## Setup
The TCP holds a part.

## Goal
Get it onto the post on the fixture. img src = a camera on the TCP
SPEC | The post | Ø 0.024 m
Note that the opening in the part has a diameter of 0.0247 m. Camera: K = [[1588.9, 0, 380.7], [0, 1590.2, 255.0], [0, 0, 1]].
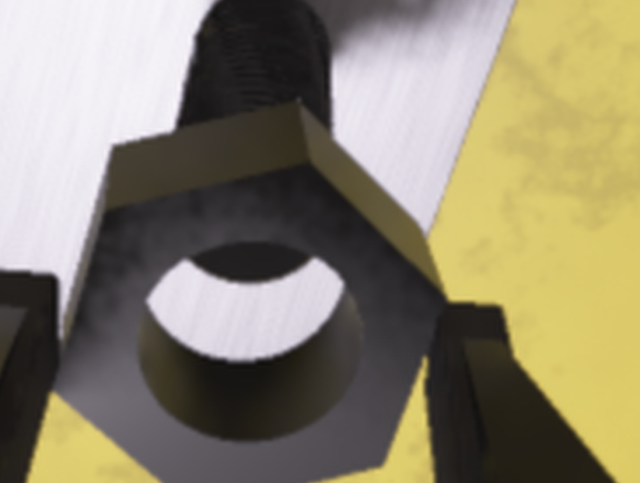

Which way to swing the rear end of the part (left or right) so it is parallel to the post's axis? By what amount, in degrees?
4.0 degrees left
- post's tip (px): (248, 208)
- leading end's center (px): (243, 268)
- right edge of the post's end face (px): (330, 215)
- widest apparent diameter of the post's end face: 166 px
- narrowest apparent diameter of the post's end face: 151 px
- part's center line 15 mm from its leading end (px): (248, 322)
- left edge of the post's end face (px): (165, 201)
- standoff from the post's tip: 18 mm
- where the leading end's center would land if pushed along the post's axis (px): (248, 208)
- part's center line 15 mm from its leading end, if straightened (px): (239, 324)
